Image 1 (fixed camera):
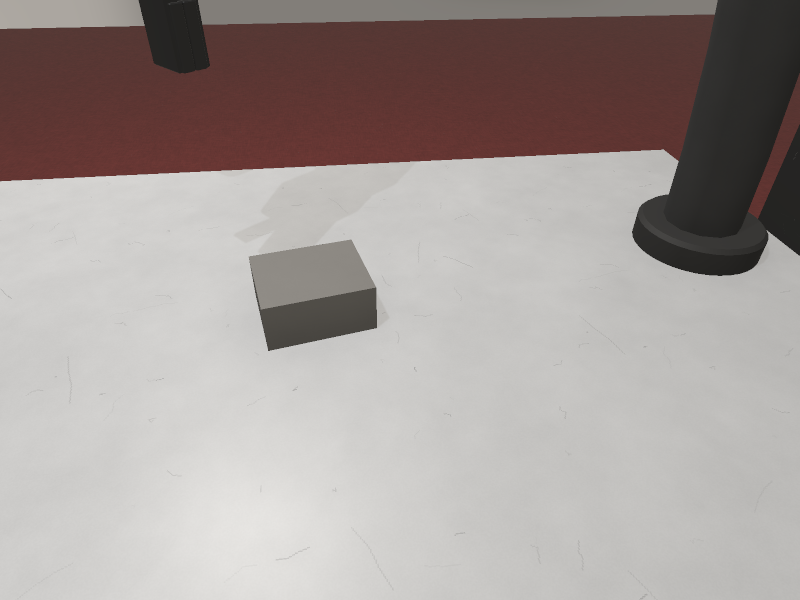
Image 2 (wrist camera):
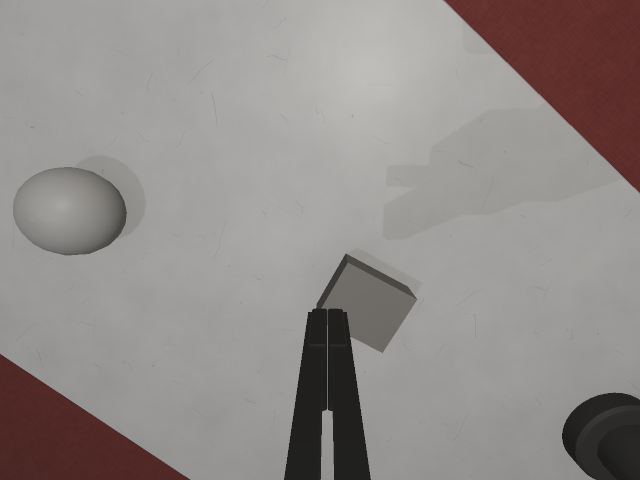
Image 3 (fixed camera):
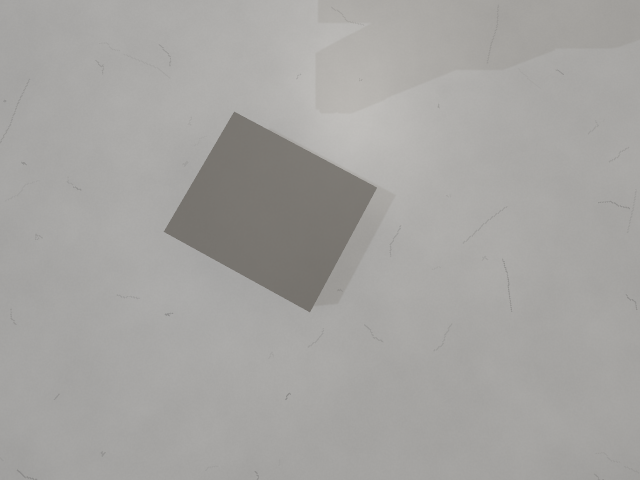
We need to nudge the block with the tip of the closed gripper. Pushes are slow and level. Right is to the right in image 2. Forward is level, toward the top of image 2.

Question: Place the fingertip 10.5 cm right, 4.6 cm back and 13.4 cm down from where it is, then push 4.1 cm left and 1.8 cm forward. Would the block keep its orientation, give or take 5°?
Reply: No
